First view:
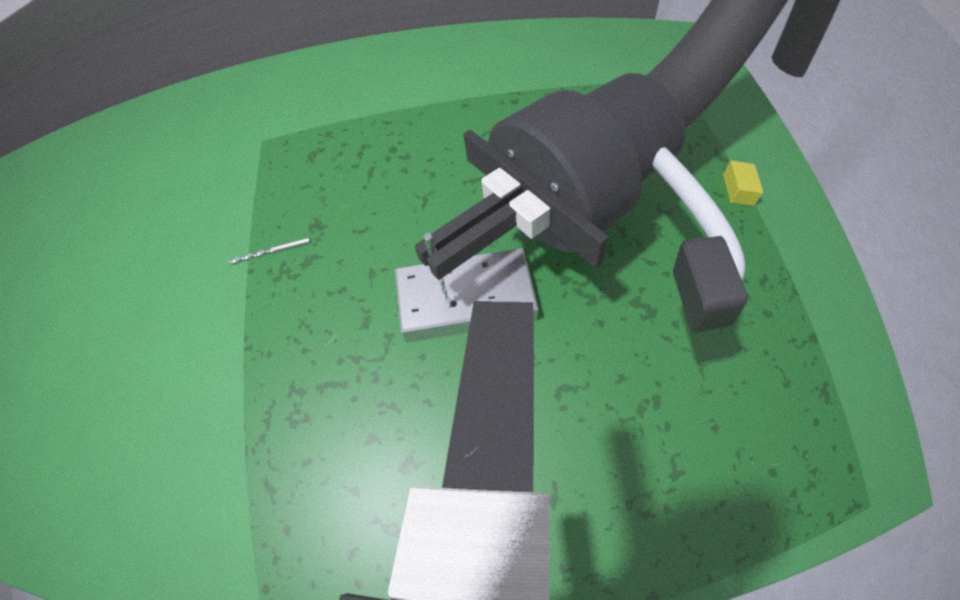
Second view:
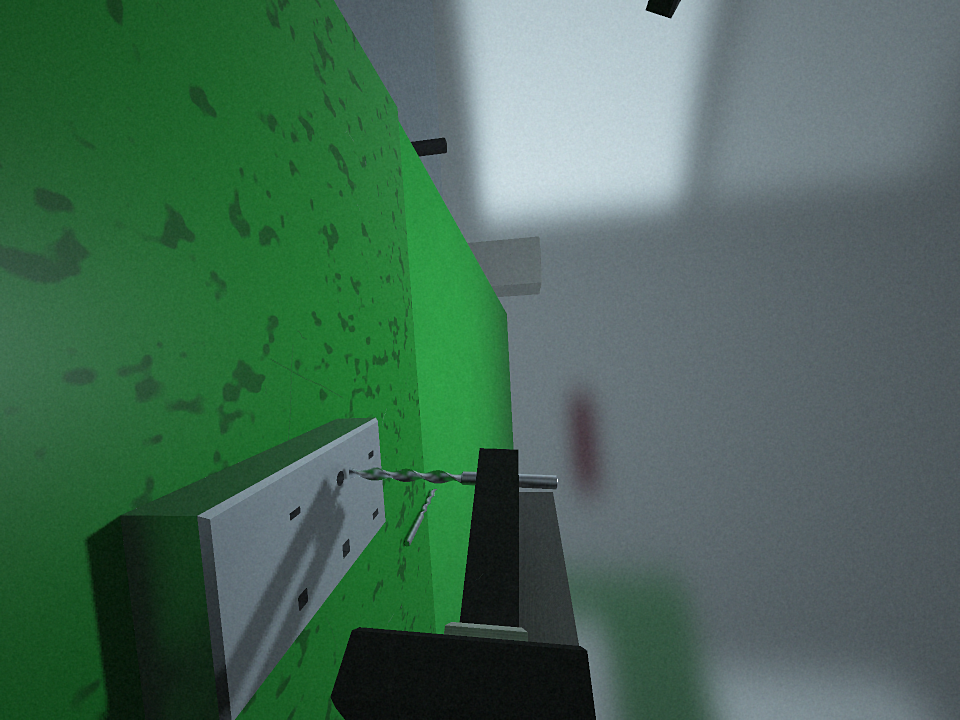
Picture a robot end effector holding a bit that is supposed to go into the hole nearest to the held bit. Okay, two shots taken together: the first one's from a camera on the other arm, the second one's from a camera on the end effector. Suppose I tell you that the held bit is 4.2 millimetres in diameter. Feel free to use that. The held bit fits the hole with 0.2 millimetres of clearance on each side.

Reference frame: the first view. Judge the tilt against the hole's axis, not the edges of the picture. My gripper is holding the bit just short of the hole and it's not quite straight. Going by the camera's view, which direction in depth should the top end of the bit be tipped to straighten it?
Toward the camera
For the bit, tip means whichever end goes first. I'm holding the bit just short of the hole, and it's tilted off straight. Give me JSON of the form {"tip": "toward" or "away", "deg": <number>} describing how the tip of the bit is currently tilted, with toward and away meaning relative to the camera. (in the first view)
{"tip": "toward", "deg": 4}
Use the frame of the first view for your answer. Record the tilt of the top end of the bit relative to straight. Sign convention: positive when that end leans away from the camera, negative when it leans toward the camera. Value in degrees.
4°
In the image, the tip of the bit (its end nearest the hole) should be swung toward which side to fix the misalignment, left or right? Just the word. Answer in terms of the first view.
left
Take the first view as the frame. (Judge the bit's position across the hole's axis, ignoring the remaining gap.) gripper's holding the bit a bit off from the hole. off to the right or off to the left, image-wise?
to the left
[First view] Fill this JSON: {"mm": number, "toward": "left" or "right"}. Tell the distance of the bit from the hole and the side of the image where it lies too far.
{"mm": 3, "toward": "left"}
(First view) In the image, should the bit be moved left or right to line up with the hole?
Right
